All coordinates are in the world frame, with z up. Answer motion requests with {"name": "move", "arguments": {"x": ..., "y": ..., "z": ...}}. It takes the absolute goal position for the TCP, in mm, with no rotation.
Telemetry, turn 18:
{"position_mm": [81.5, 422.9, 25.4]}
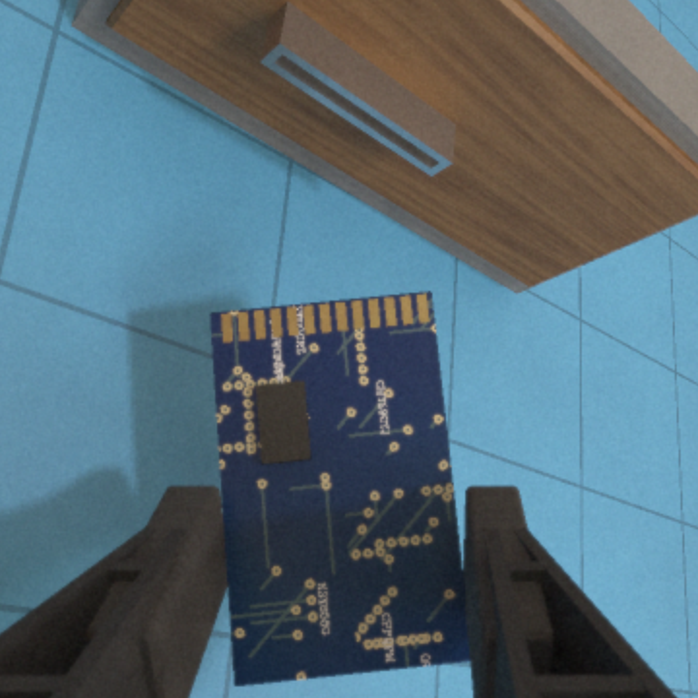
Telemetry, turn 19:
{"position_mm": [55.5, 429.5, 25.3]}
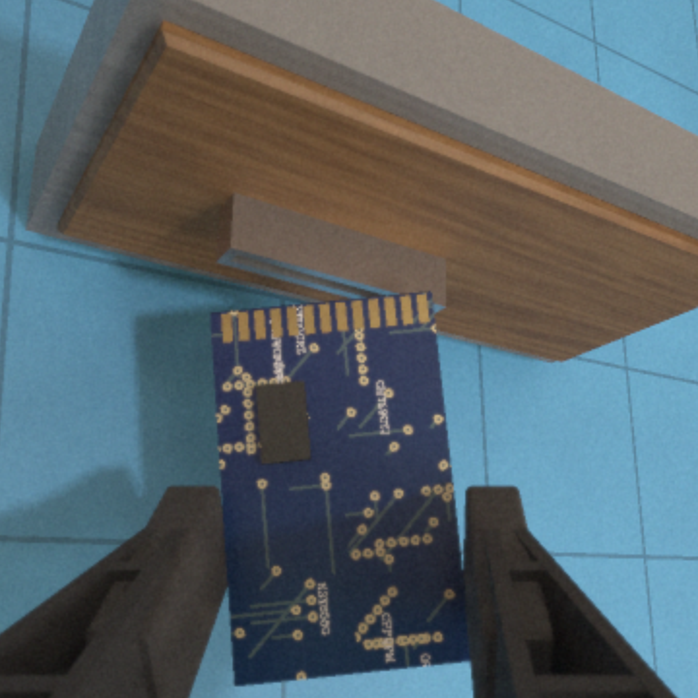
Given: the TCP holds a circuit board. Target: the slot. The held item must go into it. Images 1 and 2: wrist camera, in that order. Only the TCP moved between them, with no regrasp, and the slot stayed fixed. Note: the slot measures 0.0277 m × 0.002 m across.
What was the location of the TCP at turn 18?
[81.5, 422.9, 25.4]
